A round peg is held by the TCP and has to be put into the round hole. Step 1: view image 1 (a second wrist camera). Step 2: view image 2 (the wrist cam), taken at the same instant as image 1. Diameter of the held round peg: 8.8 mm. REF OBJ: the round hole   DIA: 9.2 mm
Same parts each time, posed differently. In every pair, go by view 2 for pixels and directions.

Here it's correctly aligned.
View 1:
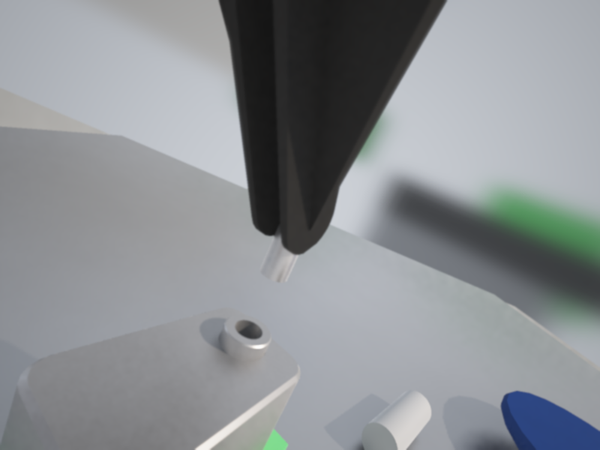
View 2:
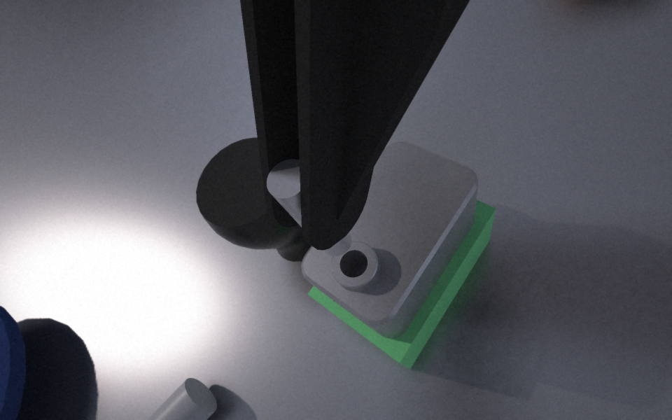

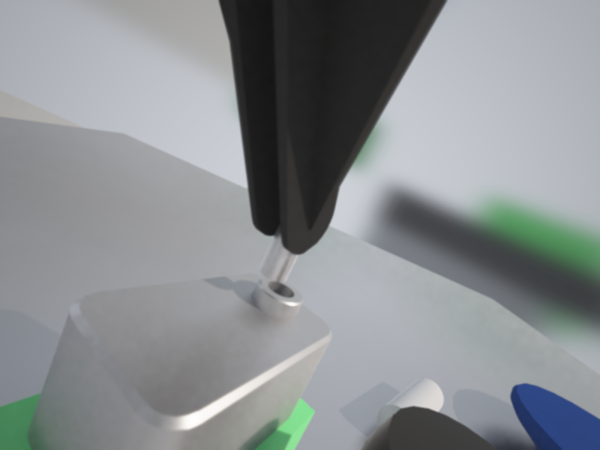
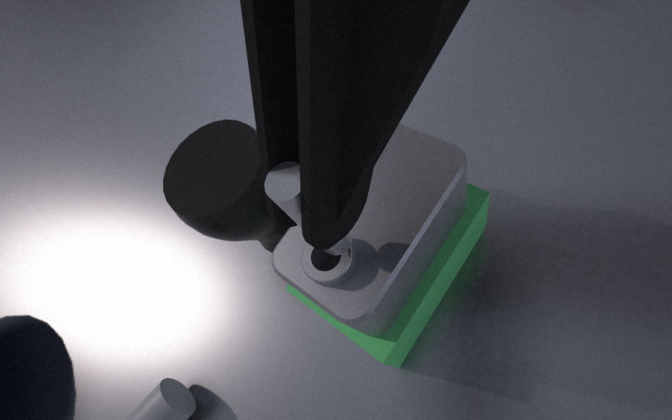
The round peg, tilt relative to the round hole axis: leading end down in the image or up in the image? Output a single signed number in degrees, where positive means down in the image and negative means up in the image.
0.1
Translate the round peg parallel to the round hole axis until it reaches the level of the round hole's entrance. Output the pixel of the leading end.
(341, 245)
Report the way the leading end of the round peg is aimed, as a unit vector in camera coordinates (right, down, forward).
[0.30, 0.40, 0.87]

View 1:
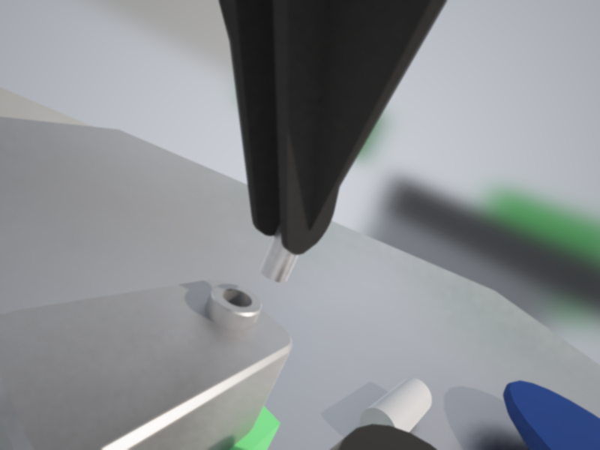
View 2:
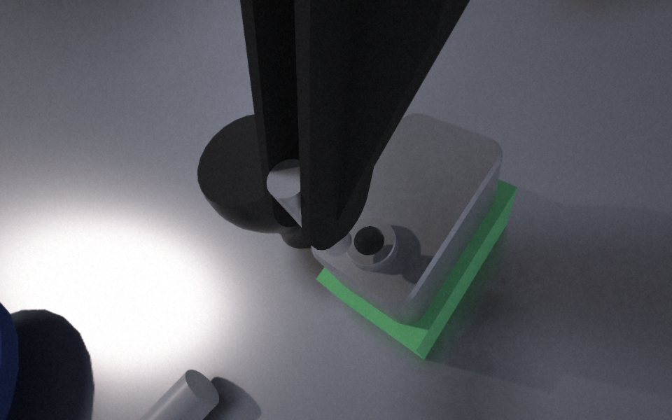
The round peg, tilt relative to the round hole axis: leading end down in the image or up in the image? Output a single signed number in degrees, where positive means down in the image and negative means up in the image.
0.0
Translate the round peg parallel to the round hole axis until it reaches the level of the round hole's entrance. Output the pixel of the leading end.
(345, 252)
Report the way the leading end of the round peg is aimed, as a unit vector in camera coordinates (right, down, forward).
[0.28, 0.43, 0.86]

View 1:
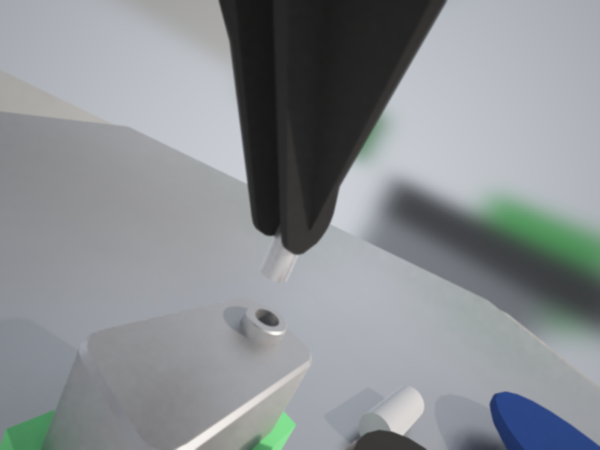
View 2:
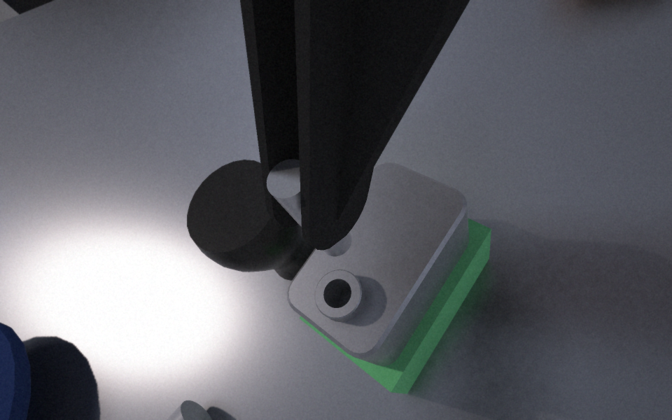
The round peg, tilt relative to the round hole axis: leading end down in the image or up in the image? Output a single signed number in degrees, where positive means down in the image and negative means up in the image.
-0.5
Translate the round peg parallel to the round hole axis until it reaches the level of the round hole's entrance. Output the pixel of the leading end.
(355, 263)
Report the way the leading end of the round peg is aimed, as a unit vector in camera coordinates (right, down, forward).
[0.28, 0.43, 0.86]
